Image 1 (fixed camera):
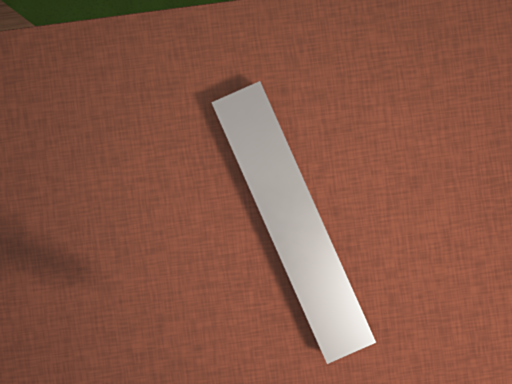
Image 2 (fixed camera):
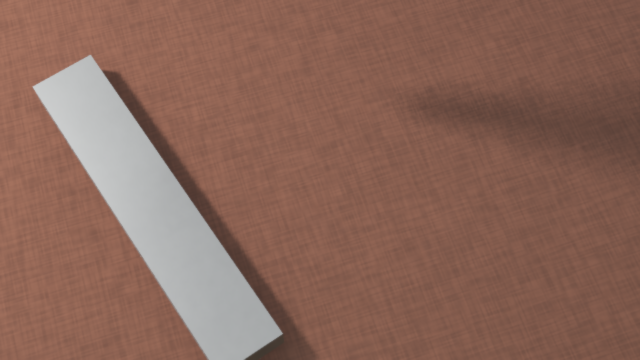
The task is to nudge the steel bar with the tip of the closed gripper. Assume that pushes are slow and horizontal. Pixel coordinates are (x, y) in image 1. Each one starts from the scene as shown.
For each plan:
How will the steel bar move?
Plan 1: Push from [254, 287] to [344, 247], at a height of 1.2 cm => It slides, and turns counterclockwise by about 25° (seen from above).
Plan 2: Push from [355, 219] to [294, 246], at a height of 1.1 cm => It slides, and turns clockwise by about 15° (seen from above).
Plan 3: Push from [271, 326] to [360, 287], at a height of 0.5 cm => It slides, and turns counterclockwise by about 25° (seen from above).
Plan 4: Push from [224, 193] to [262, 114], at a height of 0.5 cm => It slides, and turns clockwise by about 15° (seen from above).
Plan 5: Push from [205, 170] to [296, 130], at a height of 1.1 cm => It slides, and turns clockwise by about 25° (seen from above).
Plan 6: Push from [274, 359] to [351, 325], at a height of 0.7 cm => It slides, and turns counterclockwise by about 15° (seen from above).
